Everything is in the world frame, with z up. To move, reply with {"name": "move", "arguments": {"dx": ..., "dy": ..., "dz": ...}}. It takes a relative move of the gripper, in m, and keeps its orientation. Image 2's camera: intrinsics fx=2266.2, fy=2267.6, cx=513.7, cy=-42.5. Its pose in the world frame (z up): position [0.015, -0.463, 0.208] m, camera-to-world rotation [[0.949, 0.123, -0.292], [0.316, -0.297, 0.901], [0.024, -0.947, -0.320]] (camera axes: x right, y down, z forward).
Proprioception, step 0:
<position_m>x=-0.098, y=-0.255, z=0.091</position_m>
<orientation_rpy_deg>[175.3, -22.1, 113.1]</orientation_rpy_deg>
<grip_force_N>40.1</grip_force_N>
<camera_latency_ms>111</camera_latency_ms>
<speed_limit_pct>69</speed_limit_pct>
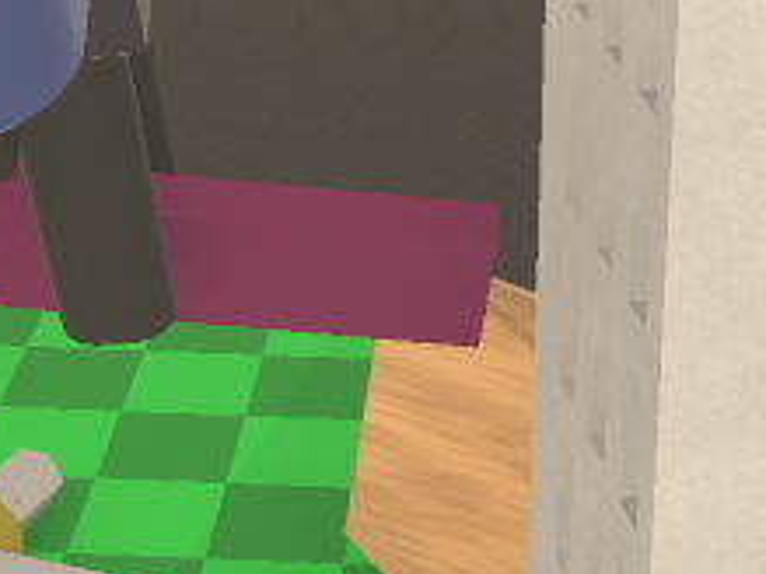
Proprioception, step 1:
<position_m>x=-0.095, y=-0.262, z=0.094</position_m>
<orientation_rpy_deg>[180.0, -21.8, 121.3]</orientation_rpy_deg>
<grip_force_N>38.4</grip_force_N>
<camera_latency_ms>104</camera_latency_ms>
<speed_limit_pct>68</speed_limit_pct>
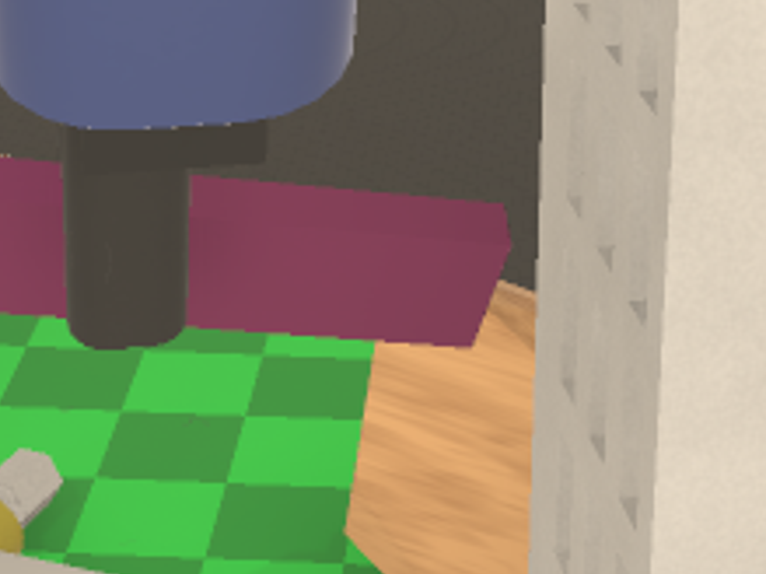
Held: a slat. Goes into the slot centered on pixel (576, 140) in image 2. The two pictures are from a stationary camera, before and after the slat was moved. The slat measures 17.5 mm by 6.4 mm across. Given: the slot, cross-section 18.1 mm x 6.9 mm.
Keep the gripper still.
{"name": "move", "arguments": {"dx": 0.000, "dy": 0.000, "dz": 0.000}}
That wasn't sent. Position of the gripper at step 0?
x=-0.098, y=-0.255, z=0.091
